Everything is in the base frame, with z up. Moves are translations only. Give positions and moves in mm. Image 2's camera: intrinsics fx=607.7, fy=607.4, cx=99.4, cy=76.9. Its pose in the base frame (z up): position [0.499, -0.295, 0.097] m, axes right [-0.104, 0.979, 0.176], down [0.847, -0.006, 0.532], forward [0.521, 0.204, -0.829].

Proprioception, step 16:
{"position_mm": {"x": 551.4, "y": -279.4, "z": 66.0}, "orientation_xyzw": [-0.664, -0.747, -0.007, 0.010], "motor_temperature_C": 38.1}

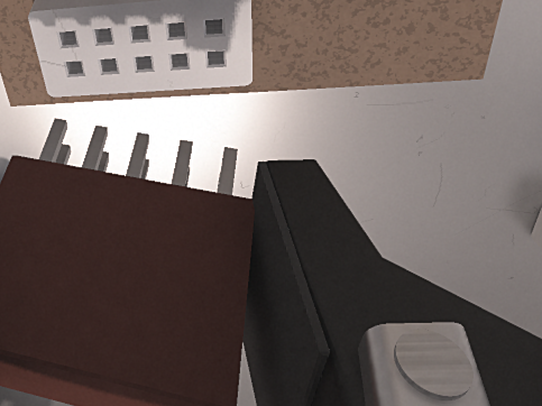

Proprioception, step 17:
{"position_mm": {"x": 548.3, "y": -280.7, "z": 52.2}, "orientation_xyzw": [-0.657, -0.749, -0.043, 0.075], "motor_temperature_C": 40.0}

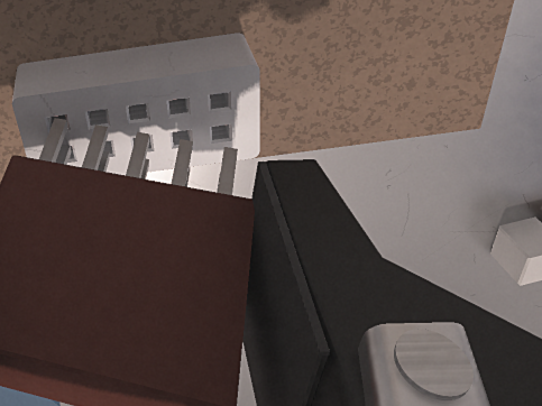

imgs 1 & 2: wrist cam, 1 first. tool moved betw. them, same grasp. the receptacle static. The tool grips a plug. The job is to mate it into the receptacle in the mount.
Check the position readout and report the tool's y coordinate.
-280.7 mm
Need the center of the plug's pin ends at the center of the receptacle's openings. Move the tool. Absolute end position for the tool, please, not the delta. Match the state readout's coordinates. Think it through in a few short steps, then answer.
Now at {"x": 548.3, "y": -280.7, "z": 52.2}
Move by {"x": -0.1, "y": 0.6, "z": -4.0}
x: 548.3 - 0.1 = 548.2
y: -280.7 + 0.6 = -280.1
z: 52.2 - 4.0 = 48.2
Answer: {"x": 548.2, "y": -280.1, "z": 48.2}
